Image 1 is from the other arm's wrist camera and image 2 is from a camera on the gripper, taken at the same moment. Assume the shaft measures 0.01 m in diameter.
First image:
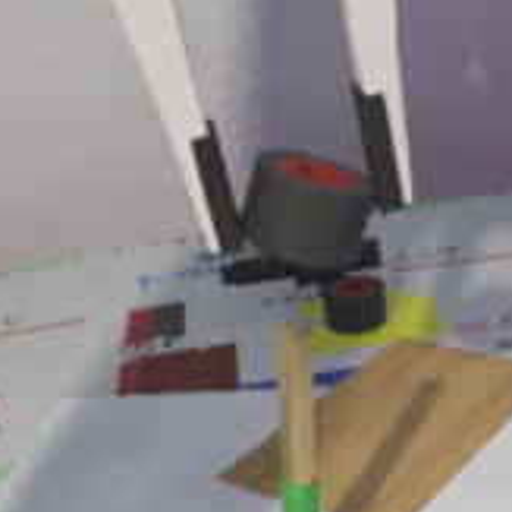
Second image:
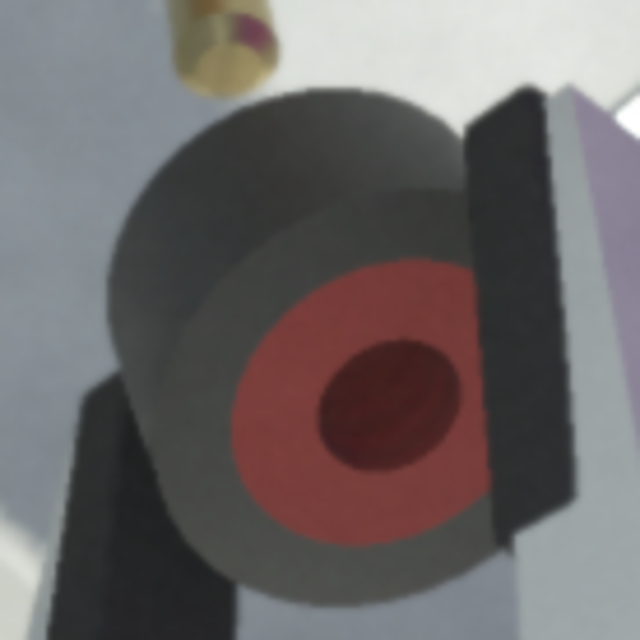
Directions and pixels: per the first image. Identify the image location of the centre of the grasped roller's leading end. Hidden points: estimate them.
(297, 242)

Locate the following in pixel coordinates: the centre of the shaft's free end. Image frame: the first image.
(292, 325)

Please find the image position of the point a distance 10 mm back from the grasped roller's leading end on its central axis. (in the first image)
(307, 207)

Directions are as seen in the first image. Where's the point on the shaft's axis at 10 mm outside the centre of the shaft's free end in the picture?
(291, 293)

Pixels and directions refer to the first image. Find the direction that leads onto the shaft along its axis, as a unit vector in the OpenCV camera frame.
[-0.03, 0.79, 0.62]

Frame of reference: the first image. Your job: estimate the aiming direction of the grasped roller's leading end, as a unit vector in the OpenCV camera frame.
[-0.30, 0.82, 0.49]

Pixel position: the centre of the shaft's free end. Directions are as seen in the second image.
(229, 69)

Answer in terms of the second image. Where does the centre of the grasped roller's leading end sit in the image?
(310, 274)

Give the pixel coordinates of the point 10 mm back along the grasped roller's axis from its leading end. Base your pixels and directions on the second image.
(348, 337)

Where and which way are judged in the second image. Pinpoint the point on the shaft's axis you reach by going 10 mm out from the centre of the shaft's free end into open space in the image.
(240, 137)

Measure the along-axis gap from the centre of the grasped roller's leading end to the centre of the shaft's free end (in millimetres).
26.7 mm

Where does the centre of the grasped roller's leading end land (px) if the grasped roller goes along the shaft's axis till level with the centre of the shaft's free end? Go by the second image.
(269, 73)

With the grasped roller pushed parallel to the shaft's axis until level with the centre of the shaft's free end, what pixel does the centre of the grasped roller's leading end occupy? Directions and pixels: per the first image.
(300, 330)

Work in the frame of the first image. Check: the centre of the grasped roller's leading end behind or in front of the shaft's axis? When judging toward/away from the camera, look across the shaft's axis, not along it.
In front

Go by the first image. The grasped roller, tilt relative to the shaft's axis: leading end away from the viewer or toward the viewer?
Toward

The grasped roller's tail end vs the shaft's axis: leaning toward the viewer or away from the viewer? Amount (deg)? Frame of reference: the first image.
Away, 6°

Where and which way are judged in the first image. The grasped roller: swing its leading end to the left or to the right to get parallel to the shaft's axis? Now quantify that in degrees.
Right, 16°

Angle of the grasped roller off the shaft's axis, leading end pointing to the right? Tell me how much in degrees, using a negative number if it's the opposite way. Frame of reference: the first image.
-16

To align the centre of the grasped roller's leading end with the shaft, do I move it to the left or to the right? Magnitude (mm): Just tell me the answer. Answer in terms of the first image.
Left, 2.1 mm

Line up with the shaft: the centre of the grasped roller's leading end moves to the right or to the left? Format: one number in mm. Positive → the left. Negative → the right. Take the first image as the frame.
2.1

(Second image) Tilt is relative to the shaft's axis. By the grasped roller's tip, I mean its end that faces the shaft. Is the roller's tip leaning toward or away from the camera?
It's leaning away from the camera.
